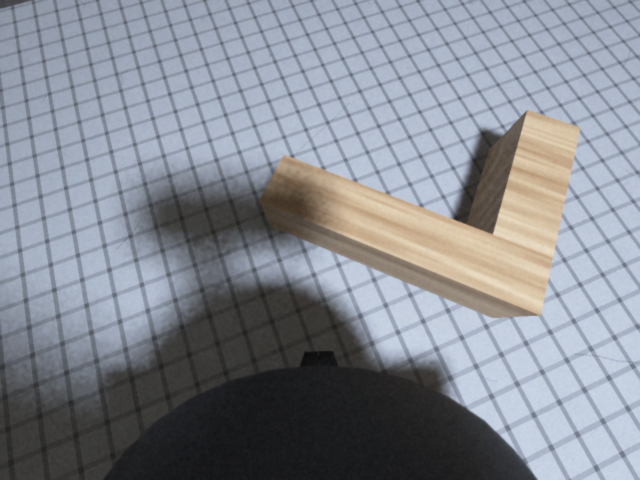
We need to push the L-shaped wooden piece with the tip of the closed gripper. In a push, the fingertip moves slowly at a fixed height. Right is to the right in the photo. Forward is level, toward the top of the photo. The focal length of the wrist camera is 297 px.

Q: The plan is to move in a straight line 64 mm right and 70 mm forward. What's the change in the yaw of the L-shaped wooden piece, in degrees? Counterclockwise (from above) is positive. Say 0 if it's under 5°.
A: 0
